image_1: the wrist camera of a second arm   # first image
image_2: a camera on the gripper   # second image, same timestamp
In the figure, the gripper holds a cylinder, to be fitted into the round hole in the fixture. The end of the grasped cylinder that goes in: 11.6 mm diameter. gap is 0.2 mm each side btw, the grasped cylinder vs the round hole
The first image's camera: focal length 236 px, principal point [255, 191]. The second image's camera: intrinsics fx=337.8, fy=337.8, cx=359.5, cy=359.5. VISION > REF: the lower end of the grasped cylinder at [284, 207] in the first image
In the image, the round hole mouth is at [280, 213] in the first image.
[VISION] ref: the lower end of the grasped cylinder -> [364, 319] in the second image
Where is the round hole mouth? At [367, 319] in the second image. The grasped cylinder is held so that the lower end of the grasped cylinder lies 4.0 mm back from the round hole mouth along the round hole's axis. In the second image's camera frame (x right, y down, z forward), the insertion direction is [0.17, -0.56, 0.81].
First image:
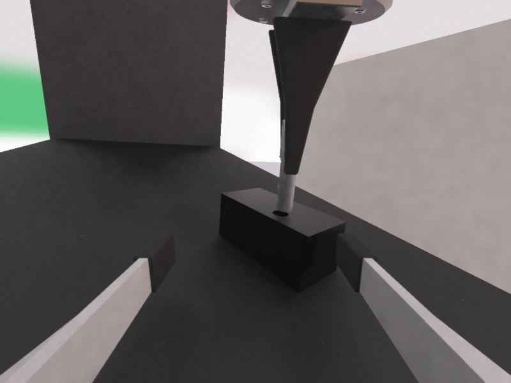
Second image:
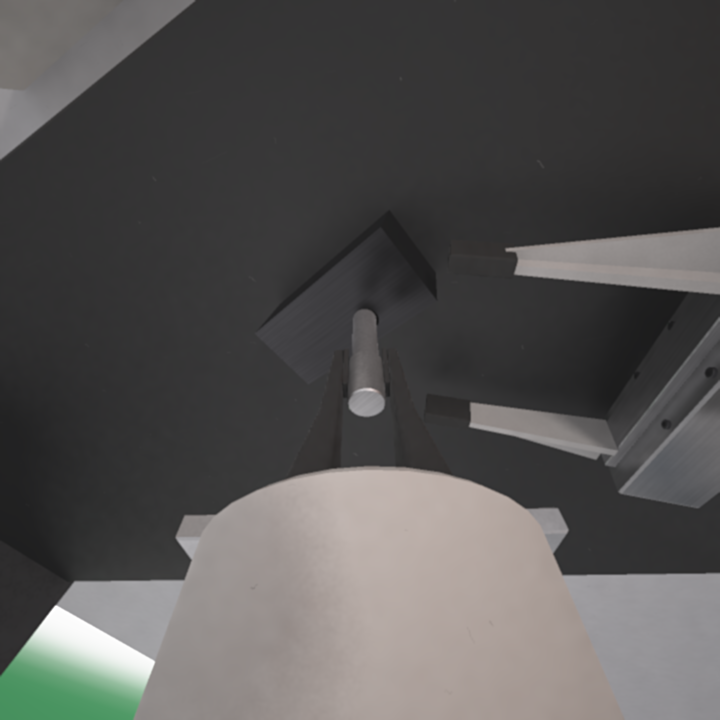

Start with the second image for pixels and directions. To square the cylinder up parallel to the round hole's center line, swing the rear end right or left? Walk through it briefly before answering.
Leading end at [364, 319]
50 mm back along its center line: [366, 383]
If it were straight, that would be at [344, 377]
The difference has a component of 22.1 px right
At about 2.54 px/mm, that's 22.1 / 2.54 = 8.7 mm
Its rear end leans asin(8.7 / 50) = 10° that way, so its leading end points left
Answer: Left
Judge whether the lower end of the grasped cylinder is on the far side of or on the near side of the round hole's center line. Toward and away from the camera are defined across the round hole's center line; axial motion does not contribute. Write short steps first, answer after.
The second image: leading end at [364, 319], round hole at [367, 319]
The first image: leading end at [284, 207], round hole at [280, 213]
Let g be the gap along the axis, d the offset away from the second image's camera, and s the offset to the right in the second image
s ≈ -1.8 mm
In the second image it looks 0.3 mm out along the axis: 0.48 g + 0.88 d + 0.01 s = 0.3
In the first image it looks 4.3 mm out along the axis: 0.94 g + 0.04 d - 0.35 s = 4.3
Solving: g = 4.0 mm, d = -1.8 mm
Answer: Near side
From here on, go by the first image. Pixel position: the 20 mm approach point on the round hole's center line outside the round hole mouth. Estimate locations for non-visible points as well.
[284, 186]
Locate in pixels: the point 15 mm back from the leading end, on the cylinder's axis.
[286, 189]
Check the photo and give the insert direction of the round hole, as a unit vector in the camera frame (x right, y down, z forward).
[-0.09, 0.96, 0.28]
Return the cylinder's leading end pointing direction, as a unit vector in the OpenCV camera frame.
[-0.05, 0.90, 0.44]
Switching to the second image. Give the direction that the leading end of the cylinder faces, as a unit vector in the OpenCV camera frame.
[0.00, -0.60, 0.80]
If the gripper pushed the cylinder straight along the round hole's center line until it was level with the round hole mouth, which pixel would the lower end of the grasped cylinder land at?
[365, 315]
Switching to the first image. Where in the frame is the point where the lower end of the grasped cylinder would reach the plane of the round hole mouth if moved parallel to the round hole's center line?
[283, 213]
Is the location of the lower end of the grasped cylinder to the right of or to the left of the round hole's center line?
Right
